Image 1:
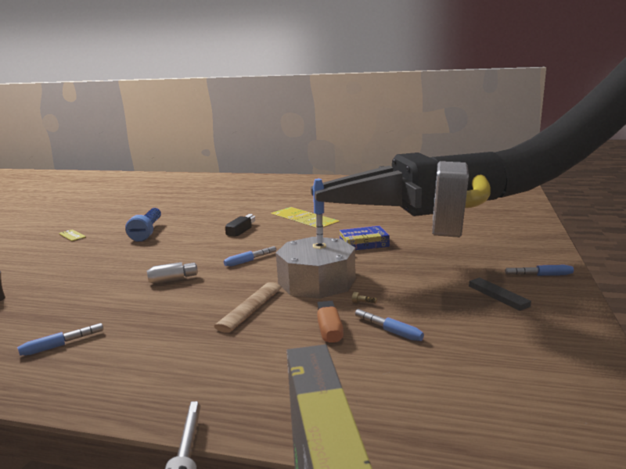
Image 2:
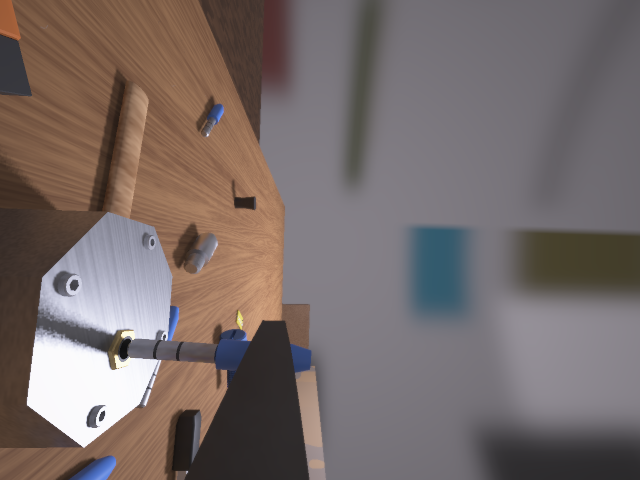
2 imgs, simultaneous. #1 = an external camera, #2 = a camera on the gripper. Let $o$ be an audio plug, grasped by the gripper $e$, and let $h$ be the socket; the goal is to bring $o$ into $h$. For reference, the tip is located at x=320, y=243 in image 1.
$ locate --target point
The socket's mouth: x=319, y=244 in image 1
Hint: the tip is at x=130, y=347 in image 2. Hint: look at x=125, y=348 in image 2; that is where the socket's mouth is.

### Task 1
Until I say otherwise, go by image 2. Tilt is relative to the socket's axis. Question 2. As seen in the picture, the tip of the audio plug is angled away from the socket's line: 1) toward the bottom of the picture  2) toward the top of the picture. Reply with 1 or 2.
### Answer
2
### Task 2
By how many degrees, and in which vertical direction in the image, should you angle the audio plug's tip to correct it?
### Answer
3° down
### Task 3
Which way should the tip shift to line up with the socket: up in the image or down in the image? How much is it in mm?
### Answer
0.3 mm down
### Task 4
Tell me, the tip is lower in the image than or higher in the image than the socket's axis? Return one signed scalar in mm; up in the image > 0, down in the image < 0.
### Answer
0.3
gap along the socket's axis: 2.2 mm
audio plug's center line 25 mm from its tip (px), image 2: x=205, y=352
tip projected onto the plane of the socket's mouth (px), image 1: x=320, y=245
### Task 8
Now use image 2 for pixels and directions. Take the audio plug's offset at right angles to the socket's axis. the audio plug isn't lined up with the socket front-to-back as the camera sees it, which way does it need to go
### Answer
back, away from the camera
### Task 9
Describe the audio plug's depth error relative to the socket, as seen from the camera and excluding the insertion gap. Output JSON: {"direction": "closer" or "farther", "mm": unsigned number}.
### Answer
{"direction": "closer", "mm": 1.1}
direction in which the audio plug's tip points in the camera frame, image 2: [-0.99, -0.09, -0.05]
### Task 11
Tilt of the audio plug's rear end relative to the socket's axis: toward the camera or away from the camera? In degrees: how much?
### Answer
1° away
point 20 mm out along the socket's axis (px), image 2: x=185, y=349
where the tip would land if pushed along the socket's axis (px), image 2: x=124, y=347
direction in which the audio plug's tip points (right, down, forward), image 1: [0.03, 0.96, 0.28]
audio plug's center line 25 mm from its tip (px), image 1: x=319, y=217
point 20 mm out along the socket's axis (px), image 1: x=318, y=225
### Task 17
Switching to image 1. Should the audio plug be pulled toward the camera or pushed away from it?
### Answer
pushed
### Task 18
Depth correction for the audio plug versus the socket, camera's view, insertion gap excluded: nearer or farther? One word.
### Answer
farther
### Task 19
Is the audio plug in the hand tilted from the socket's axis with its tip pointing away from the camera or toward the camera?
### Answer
toward
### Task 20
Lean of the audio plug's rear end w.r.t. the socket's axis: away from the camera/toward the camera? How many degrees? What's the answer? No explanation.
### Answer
3° away
